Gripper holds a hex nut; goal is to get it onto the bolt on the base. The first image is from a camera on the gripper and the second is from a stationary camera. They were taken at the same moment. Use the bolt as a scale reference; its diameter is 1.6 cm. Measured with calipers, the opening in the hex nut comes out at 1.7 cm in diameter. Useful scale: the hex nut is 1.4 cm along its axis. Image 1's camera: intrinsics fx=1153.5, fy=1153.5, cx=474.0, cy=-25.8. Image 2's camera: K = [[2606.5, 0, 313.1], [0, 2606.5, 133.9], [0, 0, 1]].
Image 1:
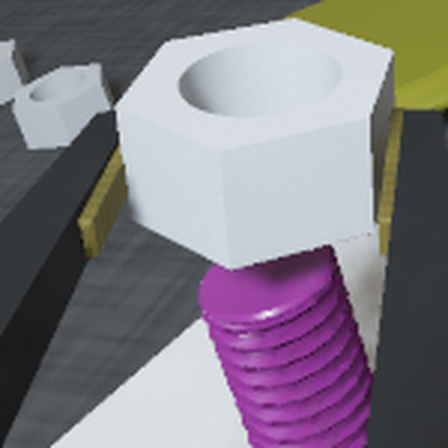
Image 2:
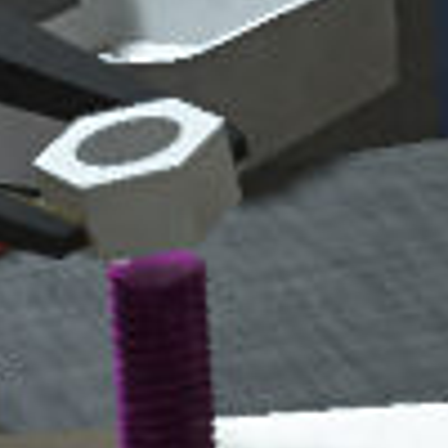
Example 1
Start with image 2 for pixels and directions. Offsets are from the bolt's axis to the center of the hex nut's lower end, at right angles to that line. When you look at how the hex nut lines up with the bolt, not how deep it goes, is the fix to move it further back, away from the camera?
Yes
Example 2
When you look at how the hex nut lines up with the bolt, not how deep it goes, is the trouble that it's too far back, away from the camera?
No
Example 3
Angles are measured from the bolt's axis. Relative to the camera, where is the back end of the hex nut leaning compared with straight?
Toward the camera
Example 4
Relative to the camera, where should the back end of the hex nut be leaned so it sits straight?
Away from the camera
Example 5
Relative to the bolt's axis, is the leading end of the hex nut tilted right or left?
Right
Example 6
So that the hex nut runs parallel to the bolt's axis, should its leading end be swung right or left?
Left
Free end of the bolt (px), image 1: x=265, y=271
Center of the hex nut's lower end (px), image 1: x=270, y=188
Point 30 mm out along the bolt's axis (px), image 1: x=182, y=29
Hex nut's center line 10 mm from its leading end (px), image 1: x=263, y=107
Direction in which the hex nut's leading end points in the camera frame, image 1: [0.00, 0.92, 0.38]
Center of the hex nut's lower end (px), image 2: x=148, y=219
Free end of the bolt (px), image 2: x=156, y=265
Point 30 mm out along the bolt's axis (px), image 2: x=143, y=80
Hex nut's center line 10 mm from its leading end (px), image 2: x=133, y=162
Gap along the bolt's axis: 9 mm
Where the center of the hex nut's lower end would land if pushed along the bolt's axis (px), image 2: x=152, y=273
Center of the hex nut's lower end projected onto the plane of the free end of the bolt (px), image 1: x=291, y=253
